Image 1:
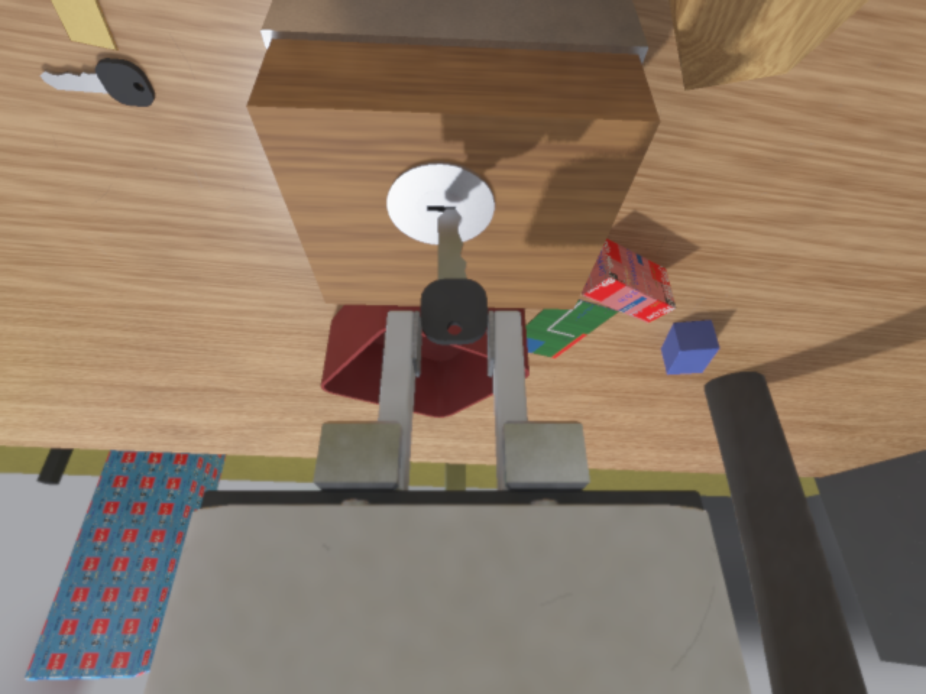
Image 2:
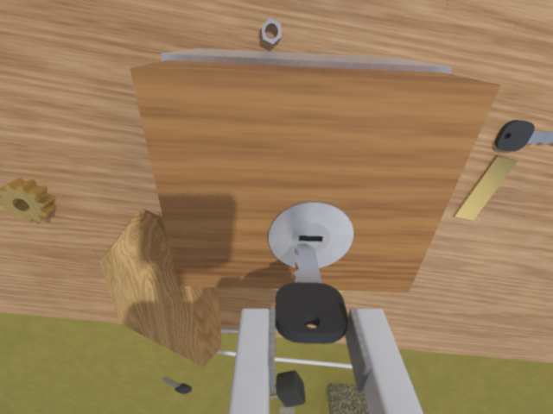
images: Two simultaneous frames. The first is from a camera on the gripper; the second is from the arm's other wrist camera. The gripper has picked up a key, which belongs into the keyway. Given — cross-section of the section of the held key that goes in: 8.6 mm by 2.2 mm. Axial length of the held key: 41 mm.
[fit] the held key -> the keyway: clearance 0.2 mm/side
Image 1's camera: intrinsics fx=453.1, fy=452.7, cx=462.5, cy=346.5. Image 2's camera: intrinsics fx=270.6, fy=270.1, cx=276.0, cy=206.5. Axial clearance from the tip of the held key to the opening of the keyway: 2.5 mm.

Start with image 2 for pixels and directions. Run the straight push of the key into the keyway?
No. Tilt the key's back end 10 deg farther from the camera, pivoting on its tip. Twist it 2 deg clockwise, as seen from its back end. Move the key 3.5 mm right and 1.0 mm closer to the camera. Then slide it straight in.
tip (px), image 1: (451, 211)
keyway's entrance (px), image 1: (441, 208)
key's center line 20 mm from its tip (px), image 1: (453, 271)
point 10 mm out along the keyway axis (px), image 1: (440, 233)
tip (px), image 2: (302, 246)
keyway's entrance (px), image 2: (310, 238)
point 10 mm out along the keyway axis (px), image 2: (313, 256)
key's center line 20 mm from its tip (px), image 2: (306, 280)
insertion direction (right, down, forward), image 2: [0.00, -0.53, 0.85]
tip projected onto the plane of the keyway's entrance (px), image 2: (302, 241)
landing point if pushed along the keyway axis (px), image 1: (451, 204)
